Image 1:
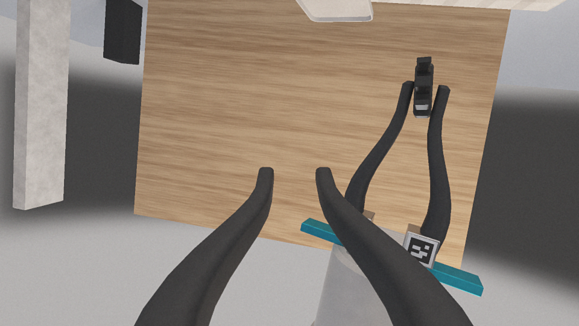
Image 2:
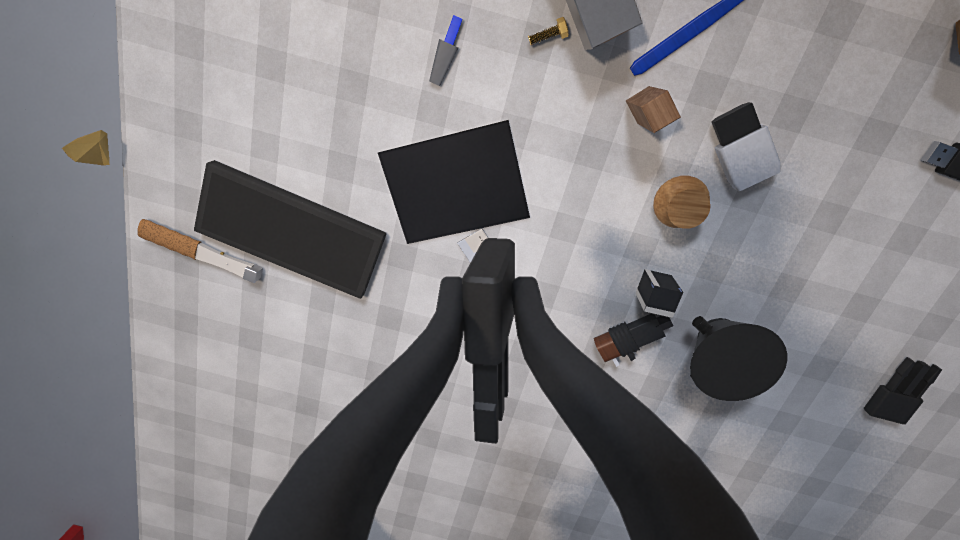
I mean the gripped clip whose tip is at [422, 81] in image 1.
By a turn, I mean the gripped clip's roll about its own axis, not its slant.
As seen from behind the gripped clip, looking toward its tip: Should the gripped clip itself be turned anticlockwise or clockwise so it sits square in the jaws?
anticlockwise

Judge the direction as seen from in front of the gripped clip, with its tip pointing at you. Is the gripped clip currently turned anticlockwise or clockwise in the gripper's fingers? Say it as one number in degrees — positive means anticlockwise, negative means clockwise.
11

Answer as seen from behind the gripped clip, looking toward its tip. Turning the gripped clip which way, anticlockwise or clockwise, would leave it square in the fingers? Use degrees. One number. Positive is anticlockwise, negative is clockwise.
11
